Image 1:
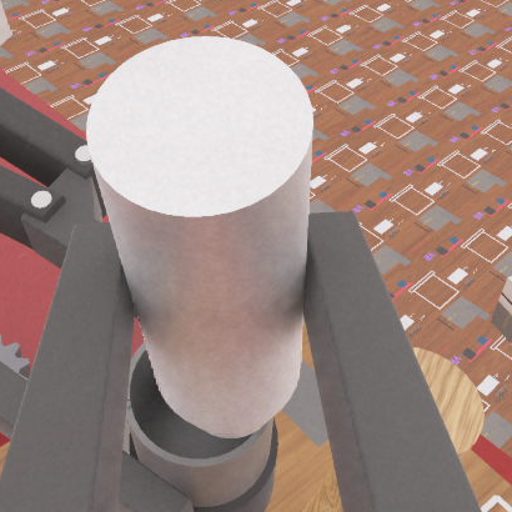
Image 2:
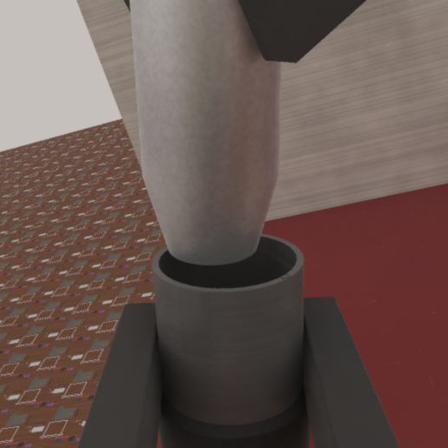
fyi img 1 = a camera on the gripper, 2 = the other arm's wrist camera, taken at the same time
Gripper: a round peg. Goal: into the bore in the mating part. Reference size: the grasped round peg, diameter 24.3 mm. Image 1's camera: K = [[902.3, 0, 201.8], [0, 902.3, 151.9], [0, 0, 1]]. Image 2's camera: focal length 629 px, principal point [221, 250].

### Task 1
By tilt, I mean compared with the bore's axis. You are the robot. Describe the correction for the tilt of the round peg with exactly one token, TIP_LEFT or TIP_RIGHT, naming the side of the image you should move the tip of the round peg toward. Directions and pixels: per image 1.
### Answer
TIP_LEFT

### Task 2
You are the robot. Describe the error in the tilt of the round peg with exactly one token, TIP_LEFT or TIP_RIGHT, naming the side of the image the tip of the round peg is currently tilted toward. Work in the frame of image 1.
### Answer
TIP_RIGHT
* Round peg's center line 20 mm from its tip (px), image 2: [210, 141]
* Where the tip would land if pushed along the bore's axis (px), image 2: [212, 248]

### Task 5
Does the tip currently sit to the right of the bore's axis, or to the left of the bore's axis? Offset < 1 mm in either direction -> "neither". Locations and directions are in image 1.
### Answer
Right
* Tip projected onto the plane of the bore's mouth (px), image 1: [230, 392]
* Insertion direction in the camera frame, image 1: [0.03, 0.58, 0.81]

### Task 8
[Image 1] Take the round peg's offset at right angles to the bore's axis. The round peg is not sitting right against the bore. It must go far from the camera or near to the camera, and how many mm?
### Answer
Far from the camera, by 1.0 mm.

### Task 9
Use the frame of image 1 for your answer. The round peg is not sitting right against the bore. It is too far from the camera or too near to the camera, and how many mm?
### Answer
Too near to the camera, by 1.0 mm.
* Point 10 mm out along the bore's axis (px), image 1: [197, 366]
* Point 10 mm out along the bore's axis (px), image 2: [225, 205]
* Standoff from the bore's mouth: 0.5 mm
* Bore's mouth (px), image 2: [227, 258]
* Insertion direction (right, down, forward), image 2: [0.04, 0.92, 0.38]
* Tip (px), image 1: [230, 391]
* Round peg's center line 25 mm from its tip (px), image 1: [223, 332]
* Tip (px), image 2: [212, 246]
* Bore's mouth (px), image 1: [199, 388]

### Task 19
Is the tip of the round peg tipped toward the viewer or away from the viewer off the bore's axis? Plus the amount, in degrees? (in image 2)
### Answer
Away, 1.9°

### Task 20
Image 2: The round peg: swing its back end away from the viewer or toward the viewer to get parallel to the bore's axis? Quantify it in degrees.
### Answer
Away, 1.9°
